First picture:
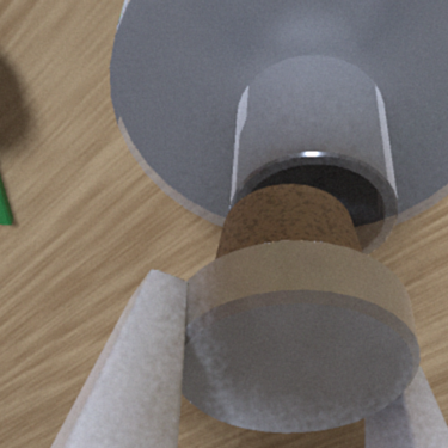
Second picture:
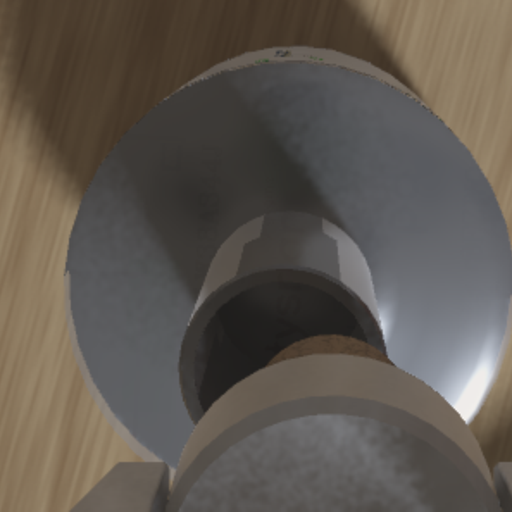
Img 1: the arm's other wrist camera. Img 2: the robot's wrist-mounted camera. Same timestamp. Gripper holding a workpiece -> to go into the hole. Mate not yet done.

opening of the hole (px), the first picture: [313, 218]
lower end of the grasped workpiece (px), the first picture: [287, 233]
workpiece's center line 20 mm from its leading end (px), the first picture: [292, 350]
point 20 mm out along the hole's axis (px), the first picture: [317, 325]
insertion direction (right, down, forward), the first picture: [0.02, -0.78, 0.63]
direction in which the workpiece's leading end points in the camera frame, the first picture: [-0.01, -0.76, 0.65]
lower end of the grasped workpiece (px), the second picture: [331, 414]
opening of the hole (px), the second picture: [283, 370]
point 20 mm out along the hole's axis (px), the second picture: [275, 470]
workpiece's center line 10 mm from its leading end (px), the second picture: [331, 471]
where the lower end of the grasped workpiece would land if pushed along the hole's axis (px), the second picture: [329, 383]
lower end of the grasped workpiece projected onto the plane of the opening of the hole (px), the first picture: [287, 198]
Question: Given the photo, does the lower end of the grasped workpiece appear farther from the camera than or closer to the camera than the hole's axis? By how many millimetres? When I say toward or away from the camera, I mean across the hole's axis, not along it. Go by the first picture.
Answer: closer, 4.4 mm
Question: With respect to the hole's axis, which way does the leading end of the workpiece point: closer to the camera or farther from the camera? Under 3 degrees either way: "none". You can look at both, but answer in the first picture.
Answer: none
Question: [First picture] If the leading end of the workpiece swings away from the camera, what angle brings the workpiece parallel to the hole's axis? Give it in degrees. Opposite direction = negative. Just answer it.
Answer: -1
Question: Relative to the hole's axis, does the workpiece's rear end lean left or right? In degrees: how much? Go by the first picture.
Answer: right, 2 degrees
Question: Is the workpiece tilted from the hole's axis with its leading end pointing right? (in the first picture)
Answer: no
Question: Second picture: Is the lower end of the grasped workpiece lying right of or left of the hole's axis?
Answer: right
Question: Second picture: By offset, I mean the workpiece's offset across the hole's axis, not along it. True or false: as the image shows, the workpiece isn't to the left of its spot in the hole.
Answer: True
